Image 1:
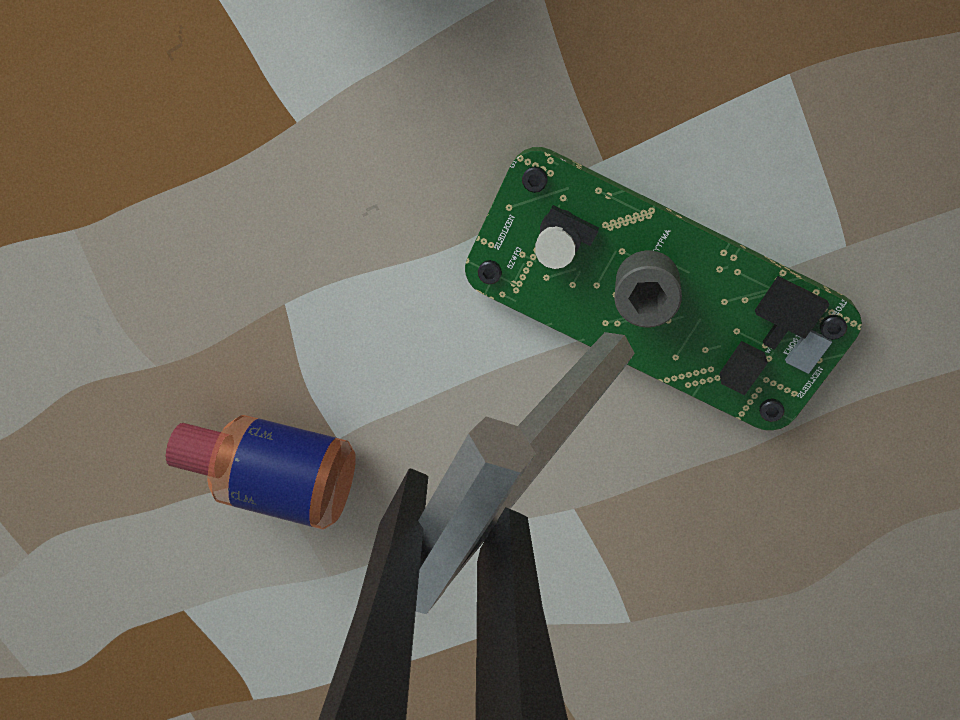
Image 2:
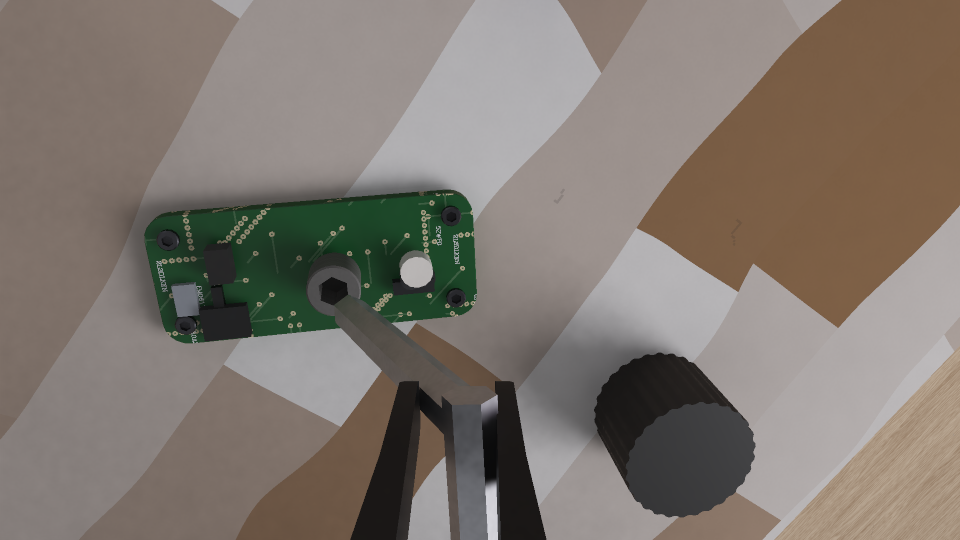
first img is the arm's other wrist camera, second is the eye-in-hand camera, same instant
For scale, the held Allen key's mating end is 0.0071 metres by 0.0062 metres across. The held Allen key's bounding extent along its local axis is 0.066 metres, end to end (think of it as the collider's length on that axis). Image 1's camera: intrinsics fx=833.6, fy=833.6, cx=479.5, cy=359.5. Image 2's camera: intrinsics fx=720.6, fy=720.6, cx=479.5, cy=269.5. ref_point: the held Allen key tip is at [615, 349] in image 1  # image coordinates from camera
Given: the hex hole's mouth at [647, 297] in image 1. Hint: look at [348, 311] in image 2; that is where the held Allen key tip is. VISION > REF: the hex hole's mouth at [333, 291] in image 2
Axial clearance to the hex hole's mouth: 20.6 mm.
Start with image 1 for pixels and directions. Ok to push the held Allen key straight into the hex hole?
No. Swing the held Allen key's back end 18° right, pivoting on its tip. Twist it 2° counterclockwise, as seen from its back end. Move the held Allen key 6 mm right and 1 mm toward the camera. Then guide it straight in.

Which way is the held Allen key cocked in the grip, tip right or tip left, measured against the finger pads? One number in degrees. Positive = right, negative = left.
24
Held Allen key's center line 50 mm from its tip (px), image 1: [477, 508]
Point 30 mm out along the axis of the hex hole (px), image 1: [648, 367]
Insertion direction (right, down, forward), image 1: [0.17, -0.43, 0.88]
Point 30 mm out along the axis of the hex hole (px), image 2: [327, 350]
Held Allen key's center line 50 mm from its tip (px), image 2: [435, 389]
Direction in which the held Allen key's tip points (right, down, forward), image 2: [-0.41, -0.17, 0.90]
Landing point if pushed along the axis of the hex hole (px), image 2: [350, 275]
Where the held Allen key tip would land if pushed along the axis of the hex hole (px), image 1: [618, 303]
